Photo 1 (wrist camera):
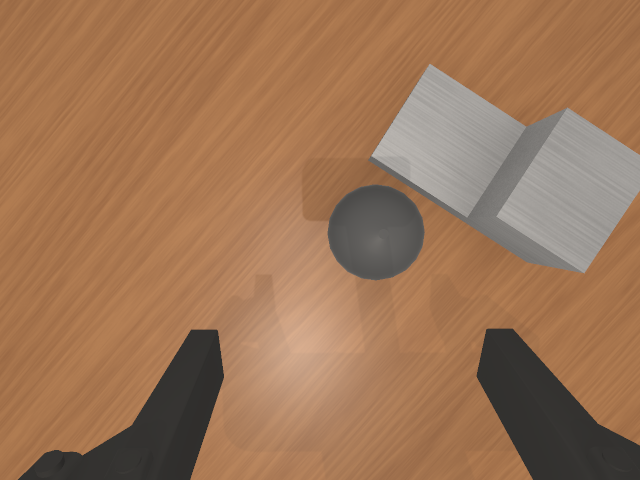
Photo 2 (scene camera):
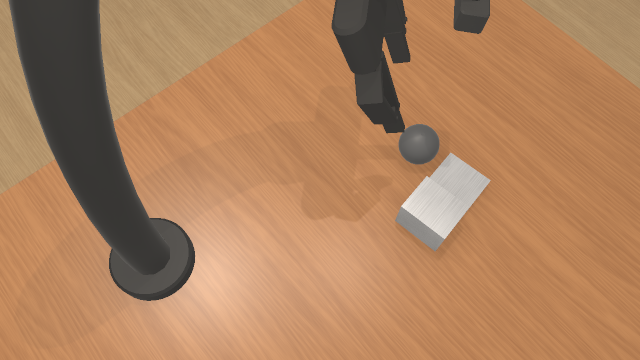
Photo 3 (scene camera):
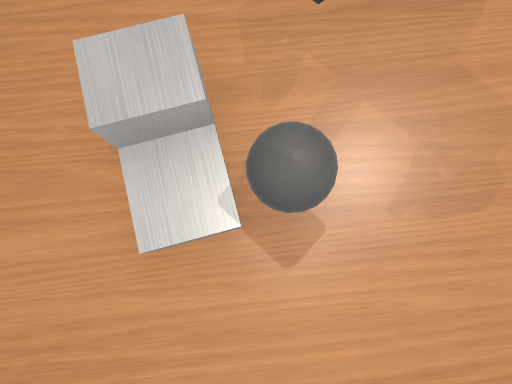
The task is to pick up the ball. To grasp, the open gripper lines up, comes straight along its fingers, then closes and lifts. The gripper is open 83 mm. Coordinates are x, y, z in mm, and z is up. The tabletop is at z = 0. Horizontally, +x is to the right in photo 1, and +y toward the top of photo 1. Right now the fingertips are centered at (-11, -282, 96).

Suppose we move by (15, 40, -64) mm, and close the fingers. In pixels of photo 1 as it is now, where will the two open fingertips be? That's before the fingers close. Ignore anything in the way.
(286, 226) and (455, 226)

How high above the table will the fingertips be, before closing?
32 mm

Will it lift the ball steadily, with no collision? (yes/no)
yes
